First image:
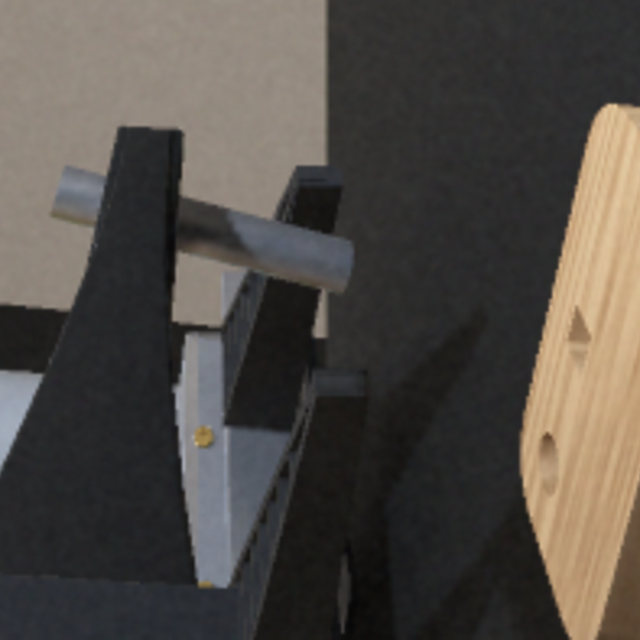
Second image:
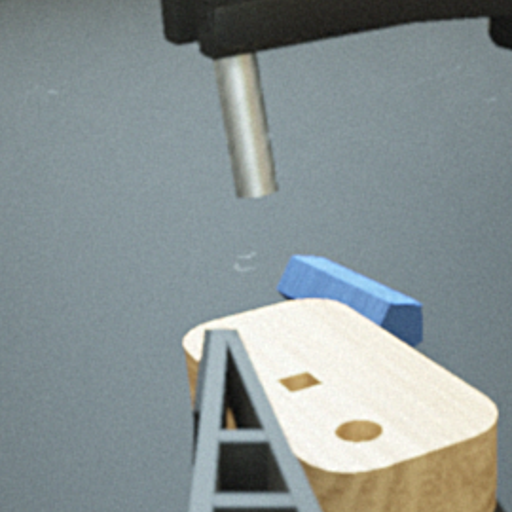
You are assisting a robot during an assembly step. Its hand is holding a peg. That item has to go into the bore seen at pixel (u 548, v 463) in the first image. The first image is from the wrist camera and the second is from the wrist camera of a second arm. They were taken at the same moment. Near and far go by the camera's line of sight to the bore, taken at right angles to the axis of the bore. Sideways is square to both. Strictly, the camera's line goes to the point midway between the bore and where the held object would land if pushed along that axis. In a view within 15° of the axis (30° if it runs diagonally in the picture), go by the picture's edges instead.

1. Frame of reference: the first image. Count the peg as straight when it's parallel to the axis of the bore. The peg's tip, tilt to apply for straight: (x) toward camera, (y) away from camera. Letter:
x
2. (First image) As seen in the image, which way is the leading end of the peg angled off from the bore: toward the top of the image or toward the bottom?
bottom
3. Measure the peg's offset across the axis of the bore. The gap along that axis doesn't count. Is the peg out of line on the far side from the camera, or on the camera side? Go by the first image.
On the camera side, 15 mm.
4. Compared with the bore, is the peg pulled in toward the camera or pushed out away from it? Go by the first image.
Pulled in
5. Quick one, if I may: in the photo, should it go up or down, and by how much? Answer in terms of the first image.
Down, 21 mm
